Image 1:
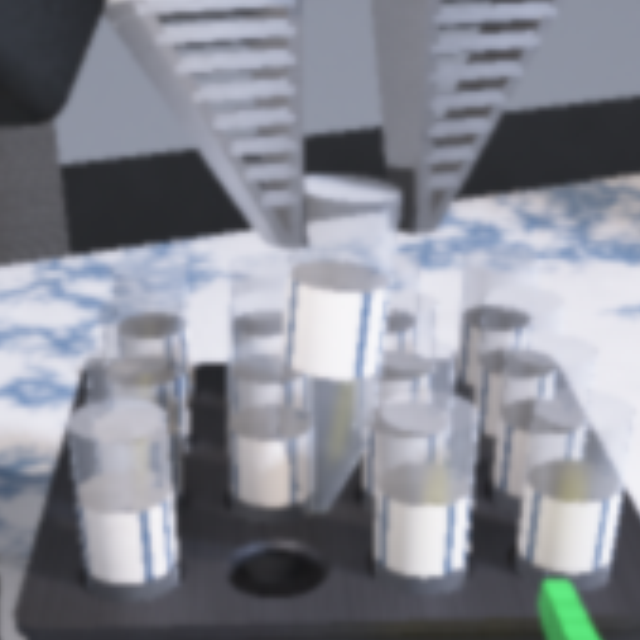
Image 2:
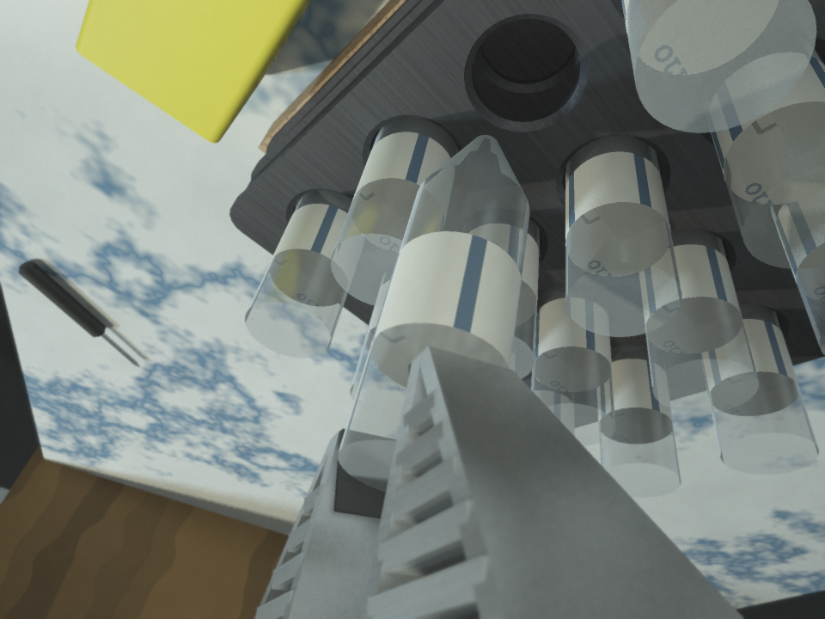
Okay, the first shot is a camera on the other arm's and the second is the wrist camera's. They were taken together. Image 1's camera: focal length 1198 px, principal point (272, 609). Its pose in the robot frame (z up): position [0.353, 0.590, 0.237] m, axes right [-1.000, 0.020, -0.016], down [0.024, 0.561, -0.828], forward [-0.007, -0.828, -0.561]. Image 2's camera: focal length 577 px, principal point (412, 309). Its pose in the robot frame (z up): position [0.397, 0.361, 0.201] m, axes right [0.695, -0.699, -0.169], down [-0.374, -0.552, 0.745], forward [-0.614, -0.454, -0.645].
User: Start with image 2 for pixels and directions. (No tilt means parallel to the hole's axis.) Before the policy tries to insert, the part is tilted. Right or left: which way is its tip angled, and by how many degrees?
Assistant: Right, 2.4 degrees
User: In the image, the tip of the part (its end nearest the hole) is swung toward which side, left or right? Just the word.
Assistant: right
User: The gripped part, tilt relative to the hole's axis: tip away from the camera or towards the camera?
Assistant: Towards
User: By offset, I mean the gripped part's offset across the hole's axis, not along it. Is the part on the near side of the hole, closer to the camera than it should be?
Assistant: No
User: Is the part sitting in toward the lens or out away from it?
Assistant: out
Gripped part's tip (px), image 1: (316, 507)
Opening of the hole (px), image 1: (275, 568)
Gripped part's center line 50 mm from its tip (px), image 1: (334, 326)
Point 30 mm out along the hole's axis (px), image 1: (274, 471)
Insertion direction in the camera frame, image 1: [0.02, 0.83, 0.56]
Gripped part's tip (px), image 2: (485, 145)
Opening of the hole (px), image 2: (524, 77)
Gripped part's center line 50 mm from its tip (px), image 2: (450, 309)
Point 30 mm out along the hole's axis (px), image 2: (518, 145)
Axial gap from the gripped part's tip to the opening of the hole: 18.4 mm
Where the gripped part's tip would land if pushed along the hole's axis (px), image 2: (491, 106)
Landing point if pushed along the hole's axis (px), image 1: (316, 565)
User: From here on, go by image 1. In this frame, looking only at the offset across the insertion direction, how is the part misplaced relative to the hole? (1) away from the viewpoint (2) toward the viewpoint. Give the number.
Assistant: 1
